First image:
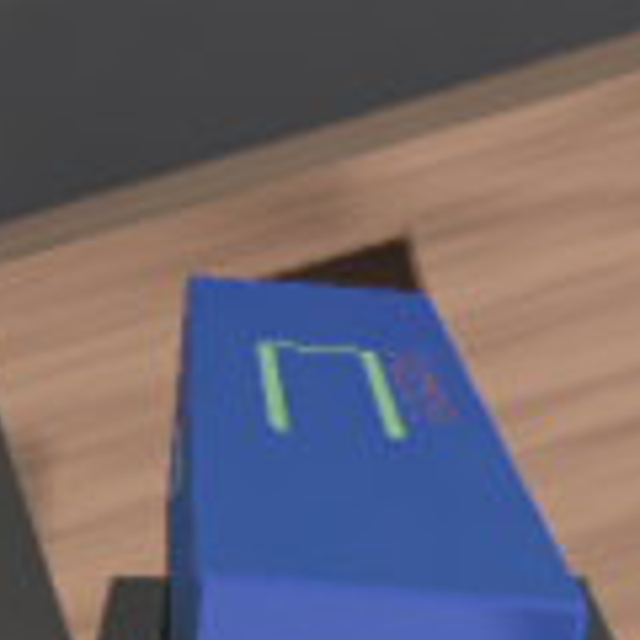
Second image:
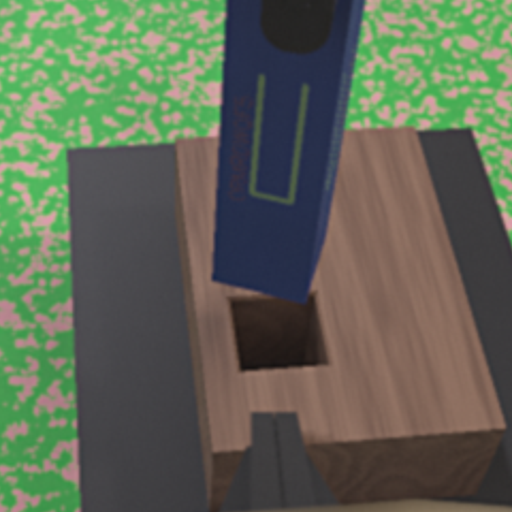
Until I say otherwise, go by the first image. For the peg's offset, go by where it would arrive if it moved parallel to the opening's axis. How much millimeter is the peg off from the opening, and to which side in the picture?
3.0 mm to the left

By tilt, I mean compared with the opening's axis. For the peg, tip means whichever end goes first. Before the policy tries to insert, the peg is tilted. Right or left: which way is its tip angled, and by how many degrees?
Left, 2 degrees

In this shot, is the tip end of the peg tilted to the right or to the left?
It's tilted to the left.

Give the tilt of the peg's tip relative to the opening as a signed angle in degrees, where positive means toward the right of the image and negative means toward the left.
-2°

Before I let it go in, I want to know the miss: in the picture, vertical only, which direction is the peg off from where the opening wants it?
Up

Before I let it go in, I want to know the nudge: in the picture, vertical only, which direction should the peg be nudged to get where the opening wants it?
Down

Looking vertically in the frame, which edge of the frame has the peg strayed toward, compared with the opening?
The top edge

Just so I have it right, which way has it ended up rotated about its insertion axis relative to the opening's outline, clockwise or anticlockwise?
Clockwise
